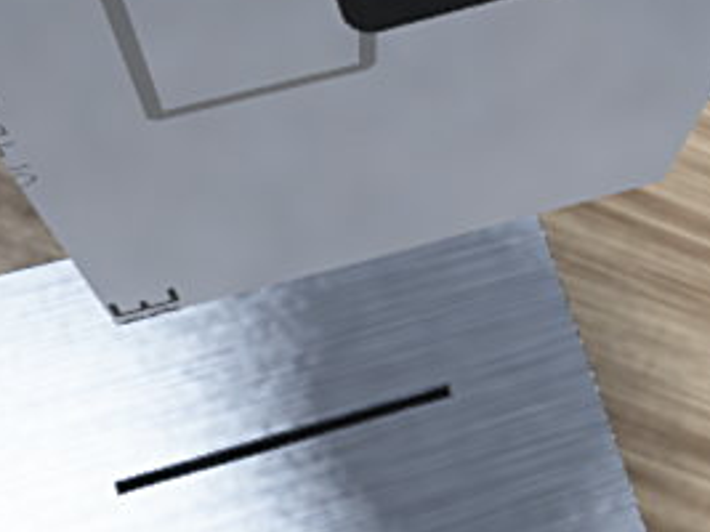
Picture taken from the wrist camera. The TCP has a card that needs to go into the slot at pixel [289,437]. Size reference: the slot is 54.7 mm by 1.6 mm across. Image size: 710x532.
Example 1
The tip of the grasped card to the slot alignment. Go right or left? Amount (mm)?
5.2 mm left
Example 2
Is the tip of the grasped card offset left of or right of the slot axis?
right
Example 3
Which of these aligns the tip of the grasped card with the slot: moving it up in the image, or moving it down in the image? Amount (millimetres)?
9.7 mm down
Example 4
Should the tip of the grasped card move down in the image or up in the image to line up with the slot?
down
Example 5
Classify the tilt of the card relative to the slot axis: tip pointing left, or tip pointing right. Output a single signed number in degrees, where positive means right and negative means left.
7
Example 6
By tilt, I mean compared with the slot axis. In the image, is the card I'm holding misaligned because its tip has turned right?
Yes
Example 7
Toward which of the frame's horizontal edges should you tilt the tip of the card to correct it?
Toward the top edge
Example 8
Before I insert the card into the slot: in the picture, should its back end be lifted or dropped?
Dropped
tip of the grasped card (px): (398, 247)
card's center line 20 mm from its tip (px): (402, 159)
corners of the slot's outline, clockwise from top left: (121, 481), (443, 386), (446, 396), (123, 491)
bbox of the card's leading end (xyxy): [130, 176, 650, 323]
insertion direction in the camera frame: [-0.15, 0.30, 0.94]
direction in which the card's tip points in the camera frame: [-0.03, 0.40, 0.92]
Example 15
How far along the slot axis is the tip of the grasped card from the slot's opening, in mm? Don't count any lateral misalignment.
Hard to tell from nearly end-on: probably 71 to 92 mm. A side view would settle it.
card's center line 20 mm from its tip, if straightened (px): (434, 184)
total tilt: 9 degrees
